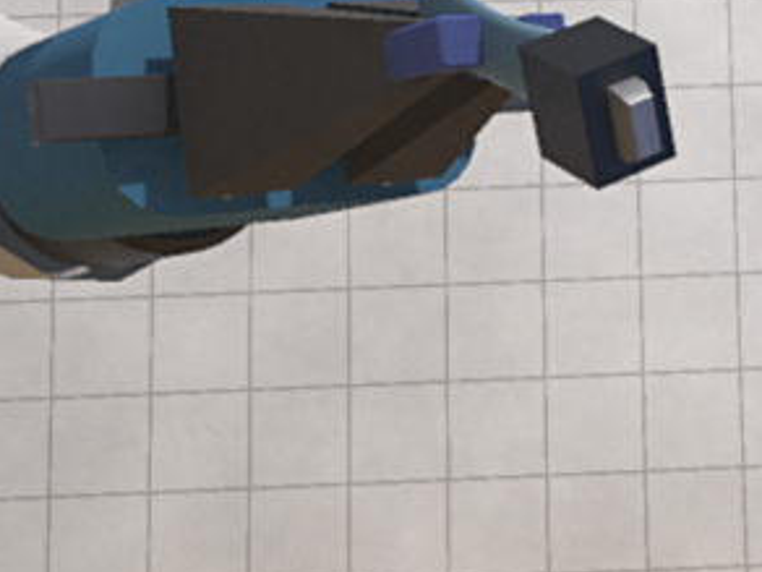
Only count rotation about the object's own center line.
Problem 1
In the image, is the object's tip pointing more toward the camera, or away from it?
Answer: Toward

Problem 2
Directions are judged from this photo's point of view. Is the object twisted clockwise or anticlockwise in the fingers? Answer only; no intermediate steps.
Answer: Anticlockwise

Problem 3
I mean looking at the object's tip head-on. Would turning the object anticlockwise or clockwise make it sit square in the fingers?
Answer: Clockwise

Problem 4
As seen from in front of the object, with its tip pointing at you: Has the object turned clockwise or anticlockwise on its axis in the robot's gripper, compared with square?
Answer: Anticlockwise

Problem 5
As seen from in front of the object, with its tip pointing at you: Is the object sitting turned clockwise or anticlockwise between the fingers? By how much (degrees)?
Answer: Anticlockwise, 18 degrees
